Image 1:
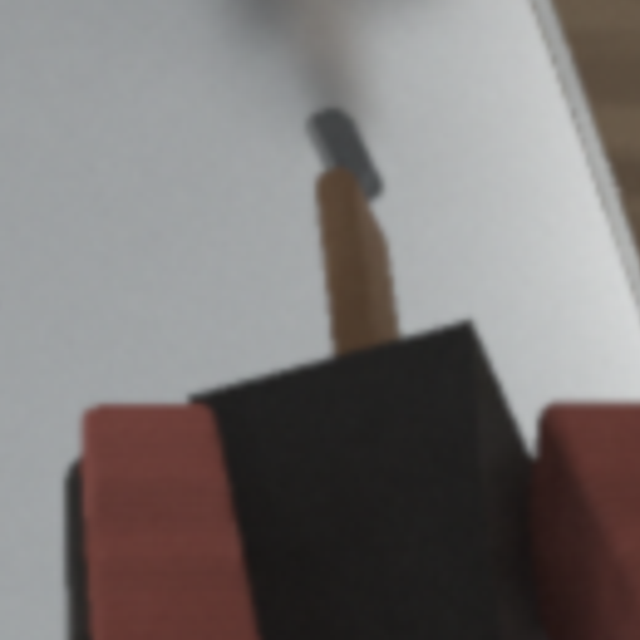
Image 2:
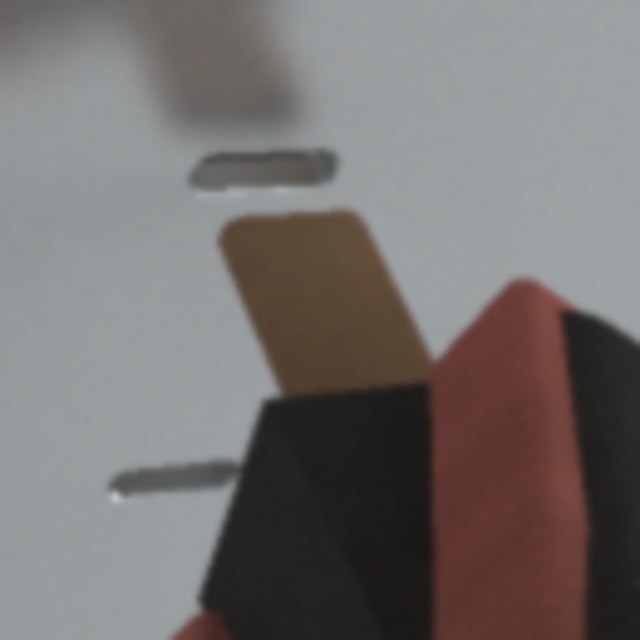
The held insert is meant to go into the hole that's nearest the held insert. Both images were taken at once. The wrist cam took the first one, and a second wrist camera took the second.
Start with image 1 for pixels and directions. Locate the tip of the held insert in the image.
[351, 212]
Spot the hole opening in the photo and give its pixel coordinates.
[345, 159]
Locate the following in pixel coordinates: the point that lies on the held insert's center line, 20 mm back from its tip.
[382, 472]
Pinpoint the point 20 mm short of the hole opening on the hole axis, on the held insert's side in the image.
[375, 406]
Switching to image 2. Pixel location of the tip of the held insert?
[290, 228]
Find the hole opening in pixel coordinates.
[265, 171]
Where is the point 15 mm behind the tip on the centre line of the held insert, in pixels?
[382, 428]
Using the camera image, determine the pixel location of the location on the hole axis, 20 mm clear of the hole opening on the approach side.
[386, 431]
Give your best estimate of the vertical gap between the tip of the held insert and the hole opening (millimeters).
4.7
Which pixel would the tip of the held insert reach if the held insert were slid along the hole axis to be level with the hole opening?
[264, 172]
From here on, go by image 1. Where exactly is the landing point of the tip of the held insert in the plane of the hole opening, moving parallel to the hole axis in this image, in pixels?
[344, 158]
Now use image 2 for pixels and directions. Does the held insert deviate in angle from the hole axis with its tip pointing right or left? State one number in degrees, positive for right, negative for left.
0
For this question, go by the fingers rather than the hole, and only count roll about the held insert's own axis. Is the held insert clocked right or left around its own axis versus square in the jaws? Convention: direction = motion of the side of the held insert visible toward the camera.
left
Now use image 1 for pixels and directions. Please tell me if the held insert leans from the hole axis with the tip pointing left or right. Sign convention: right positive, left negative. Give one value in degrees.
0
